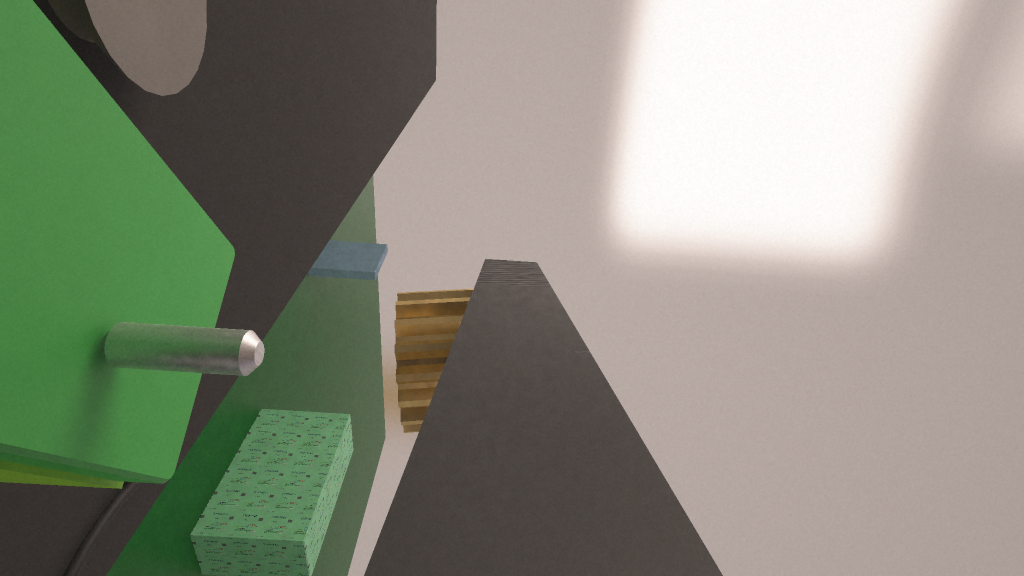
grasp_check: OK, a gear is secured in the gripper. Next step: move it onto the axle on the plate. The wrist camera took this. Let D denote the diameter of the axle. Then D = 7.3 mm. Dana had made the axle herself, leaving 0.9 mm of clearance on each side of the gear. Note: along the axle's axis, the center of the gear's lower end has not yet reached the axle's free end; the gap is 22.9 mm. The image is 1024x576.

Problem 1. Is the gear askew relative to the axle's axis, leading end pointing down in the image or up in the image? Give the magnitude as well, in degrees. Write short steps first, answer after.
Leading end at (402, 361)
10 mm back along its center line: (463, 357)
If it were straight, that would be at (463, 365)
The difference has a component of 8.0 px up in the image
At about 6.15 px/mm, that's 8.0 / 6.15 = 1.3 mm
Its back end leans asin(1.3 / 10) = 7° that way, so its leading end points down in the image
=> down, 7 deg
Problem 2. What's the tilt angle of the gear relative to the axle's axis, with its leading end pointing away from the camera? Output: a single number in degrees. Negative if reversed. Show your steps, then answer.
If it were straight, the gear would be seen about 82° from end-on
It's seen about 85° from end-on
Its back end leans 85 - 82 = 3° away from the camera, so its leading end points towards the camera
=> -3
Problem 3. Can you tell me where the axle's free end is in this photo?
(259, 353)
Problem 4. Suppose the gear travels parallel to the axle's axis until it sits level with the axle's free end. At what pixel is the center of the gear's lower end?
(260, 352)
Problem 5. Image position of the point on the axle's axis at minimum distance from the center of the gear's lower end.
(402, 362)
